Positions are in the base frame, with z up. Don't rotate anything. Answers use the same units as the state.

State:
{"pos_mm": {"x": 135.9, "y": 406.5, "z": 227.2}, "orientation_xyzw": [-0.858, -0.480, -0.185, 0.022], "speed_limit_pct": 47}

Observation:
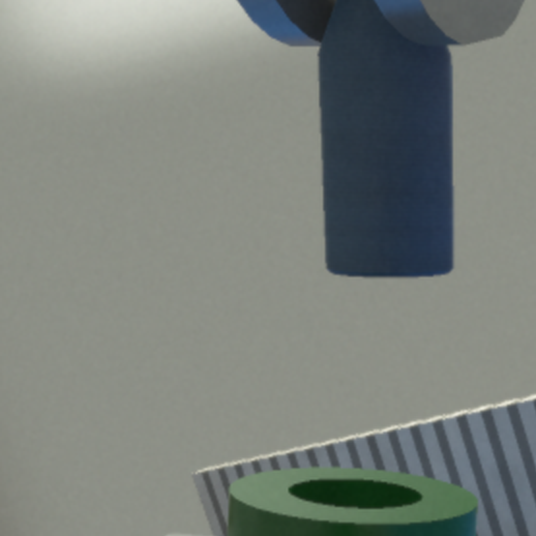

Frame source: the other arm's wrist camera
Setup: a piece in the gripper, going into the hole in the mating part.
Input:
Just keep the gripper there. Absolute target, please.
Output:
{"x": 135.9, "y": 406.5, "z": 227.2}
